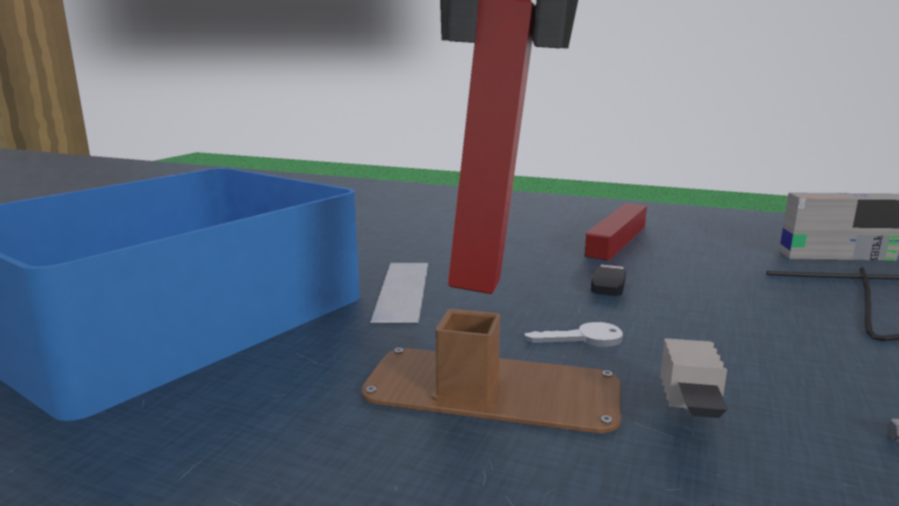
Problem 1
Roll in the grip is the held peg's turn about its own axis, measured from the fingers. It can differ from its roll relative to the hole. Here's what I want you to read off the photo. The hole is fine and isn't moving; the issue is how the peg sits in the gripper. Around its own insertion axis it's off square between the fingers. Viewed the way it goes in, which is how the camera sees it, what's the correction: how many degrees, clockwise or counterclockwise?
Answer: 8 degrees counterclockwise

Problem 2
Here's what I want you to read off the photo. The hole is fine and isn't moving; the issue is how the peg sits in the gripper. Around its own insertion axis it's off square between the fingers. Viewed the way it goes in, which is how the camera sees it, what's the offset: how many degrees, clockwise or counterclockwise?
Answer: 8 degrees clockwise

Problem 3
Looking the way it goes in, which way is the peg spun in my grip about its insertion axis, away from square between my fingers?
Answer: Clockwise

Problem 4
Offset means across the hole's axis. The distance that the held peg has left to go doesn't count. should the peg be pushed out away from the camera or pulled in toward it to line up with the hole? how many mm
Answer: pushed out away from the camera, 6.9 mm

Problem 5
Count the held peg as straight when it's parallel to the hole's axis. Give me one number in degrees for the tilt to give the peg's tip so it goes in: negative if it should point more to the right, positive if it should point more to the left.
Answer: -6°

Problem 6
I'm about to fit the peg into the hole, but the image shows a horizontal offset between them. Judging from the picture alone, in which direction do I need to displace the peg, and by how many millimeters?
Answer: Left, 2.1 mm.

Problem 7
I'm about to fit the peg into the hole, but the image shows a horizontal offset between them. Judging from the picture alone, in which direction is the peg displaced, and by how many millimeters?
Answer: Right, 2.1 mm.
